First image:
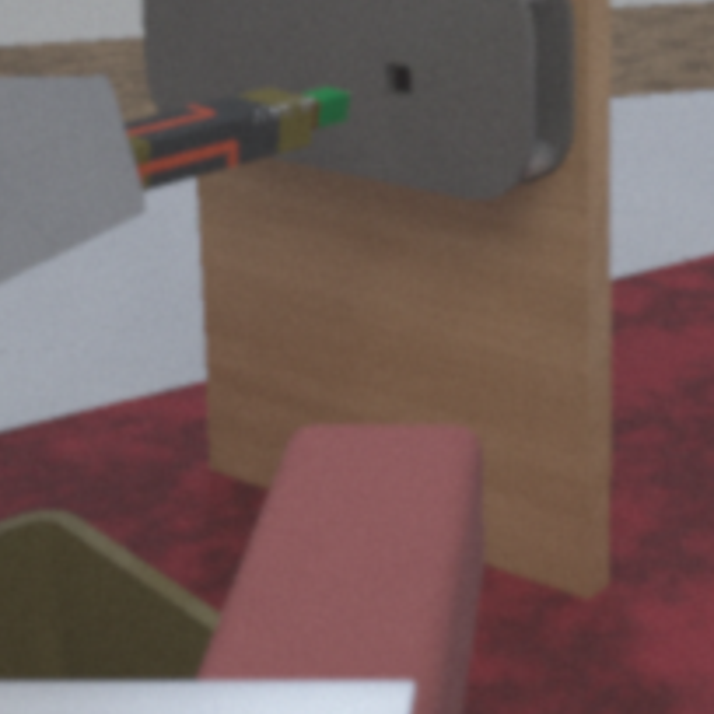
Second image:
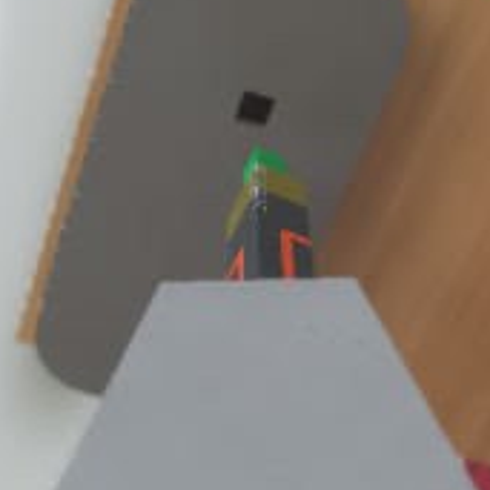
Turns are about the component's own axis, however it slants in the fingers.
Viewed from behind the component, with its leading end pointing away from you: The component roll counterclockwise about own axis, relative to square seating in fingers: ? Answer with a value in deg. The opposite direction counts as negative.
-26.2
